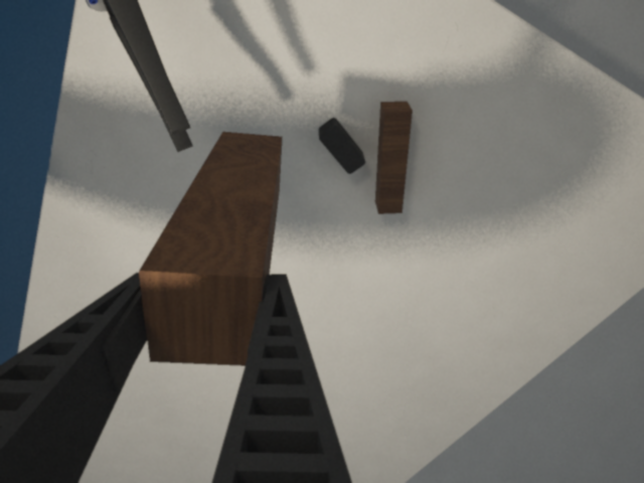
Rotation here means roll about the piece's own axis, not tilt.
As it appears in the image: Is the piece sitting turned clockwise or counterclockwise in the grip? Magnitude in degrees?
Clockwise, 6 degrees
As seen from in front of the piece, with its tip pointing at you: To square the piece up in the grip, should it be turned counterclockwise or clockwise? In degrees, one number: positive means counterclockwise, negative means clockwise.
-6
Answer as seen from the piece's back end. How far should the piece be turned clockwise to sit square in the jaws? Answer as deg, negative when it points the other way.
-6
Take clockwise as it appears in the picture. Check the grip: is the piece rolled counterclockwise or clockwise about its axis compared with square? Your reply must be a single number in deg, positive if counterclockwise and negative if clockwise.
-6
